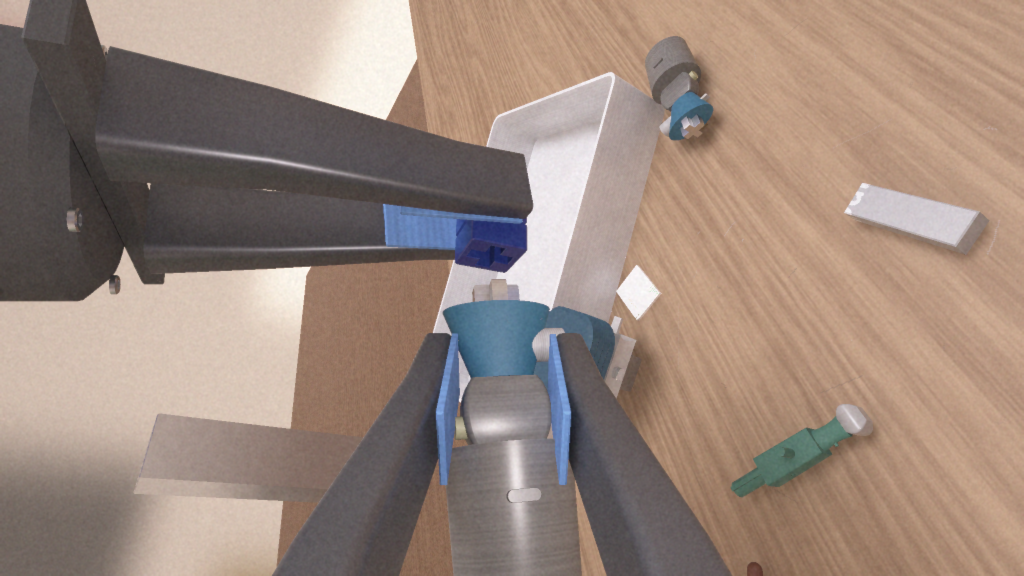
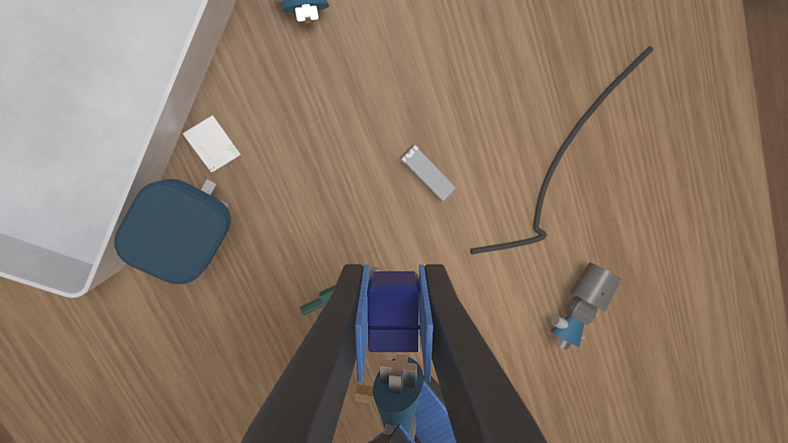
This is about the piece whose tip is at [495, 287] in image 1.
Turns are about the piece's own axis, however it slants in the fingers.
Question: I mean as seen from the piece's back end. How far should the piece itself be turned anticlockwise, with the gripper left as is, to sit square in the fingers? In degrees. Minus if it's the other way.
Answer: 10

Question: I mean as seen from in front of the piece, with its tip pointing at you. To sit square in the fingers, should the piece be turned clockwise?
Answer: yes

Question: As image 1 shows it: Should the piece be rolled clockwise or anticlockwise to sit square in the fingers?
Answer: anticlockwise
